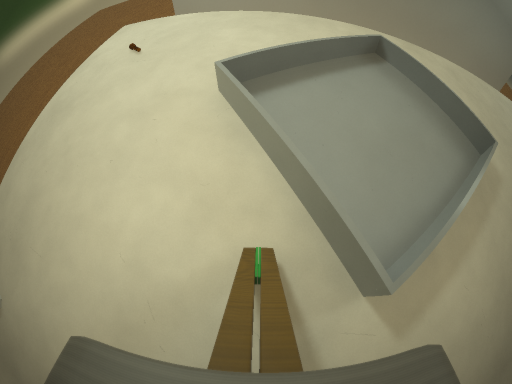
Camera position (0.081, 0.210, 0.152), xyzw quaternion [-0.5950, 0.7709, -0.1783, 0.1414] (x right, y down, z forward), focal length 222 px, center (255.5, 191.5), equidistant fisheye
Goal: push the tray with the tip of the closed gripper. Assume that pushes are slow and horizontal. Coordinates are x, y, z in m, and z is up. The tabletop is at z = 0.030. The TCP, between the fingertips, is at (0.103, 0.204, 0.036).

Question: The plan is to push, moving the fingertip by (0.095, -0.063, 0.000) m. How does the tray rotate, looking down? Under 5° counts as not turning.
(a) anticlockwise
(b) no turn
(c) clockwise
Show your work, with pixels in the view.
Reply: The push goes from (258, 250) to (305, 108).
In the view, it goes mostly up.
The center of mass is at (383, 113).
The push's line passes left of the center of mass.
Pushing up, left of the center of mass, turns it clockwise.
Answer: c
